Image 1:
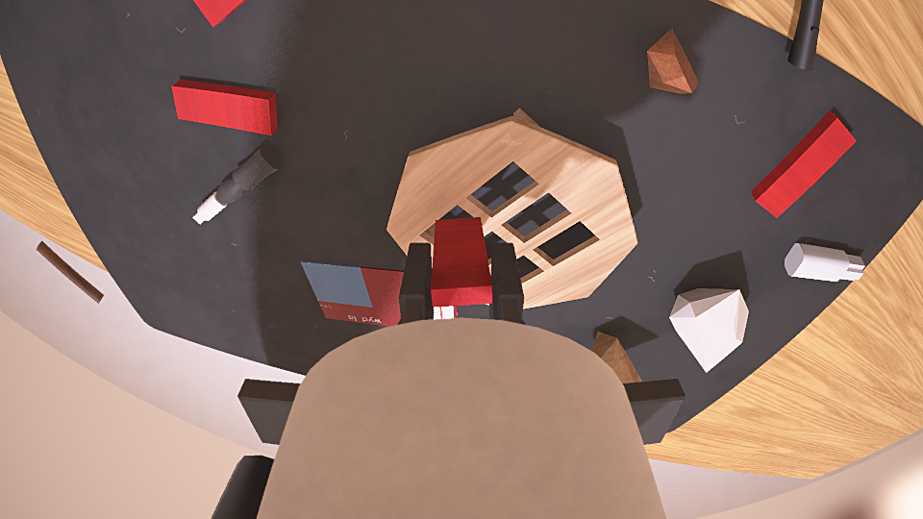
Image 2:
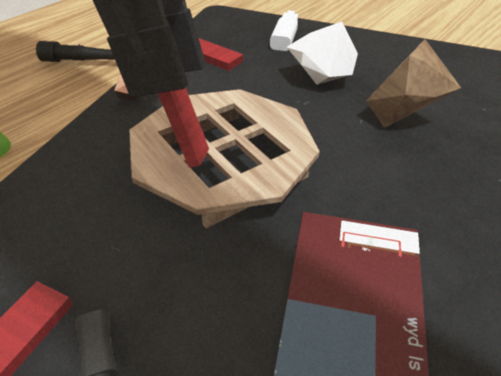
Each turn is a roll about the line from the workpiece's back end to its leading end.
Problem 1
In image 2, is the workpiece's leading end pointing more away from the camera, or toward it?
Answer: away
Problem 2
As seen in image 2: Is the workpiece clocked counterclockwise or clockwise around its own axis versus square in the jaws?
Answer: counterclockwise
